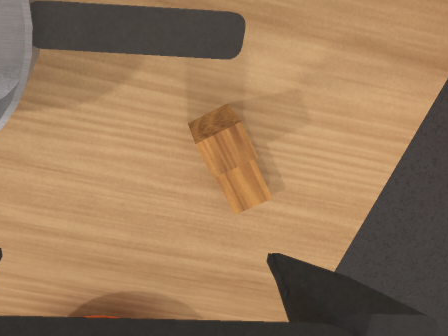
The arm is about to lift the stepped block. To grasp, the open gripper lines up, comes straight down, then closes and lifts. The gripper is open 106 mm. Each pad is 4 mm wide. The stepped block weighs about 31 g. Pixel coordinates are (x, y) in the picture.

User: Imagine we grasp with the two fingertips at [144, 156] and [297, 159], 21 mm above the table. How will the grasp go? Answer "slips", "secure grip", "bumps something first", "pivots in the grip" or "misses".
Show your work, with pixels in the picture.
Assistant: Way in: clear.
The fingers overlap it by 19 mm from their tips.
They meet a corner or a slope.
That's too steep for friction to hold.
Answer: slips
